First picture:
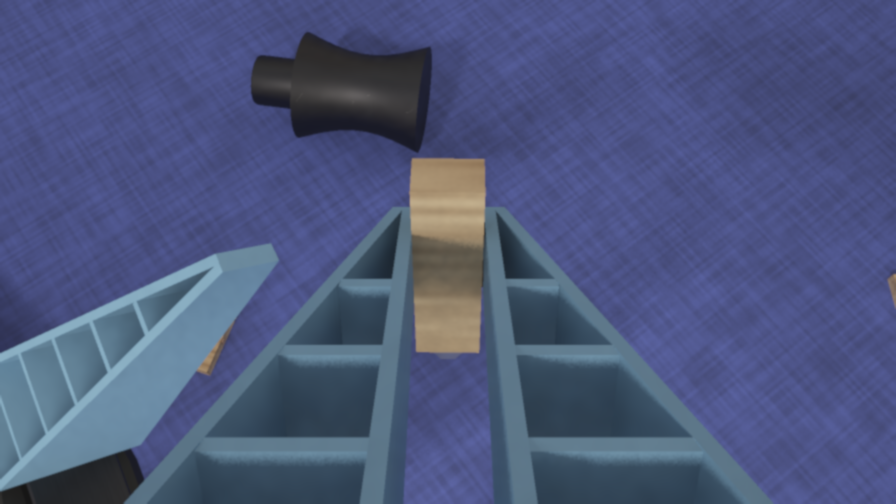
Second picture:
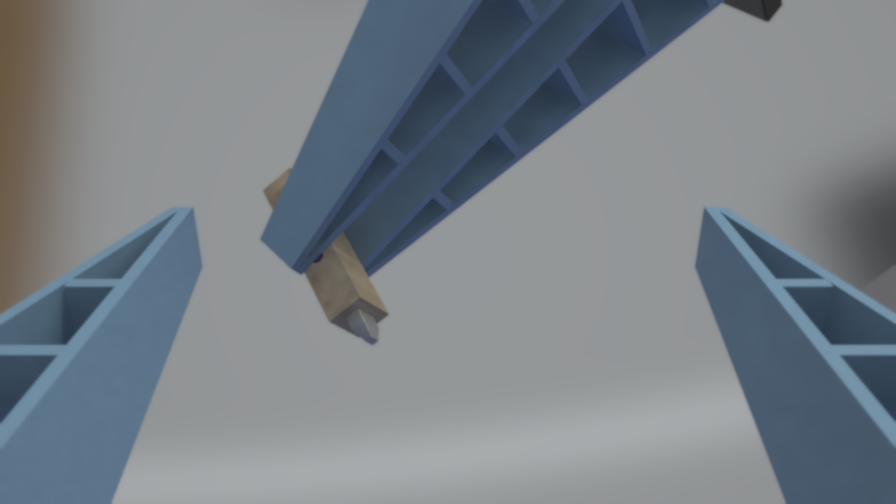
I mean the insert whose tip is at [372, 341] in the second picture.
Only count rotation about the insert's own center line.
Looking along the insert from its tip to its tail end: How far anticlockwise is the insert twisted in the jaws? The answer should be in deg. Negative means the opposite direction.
0.8

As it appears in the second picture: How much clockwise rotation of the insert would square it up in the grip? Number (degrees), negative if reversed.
0.8
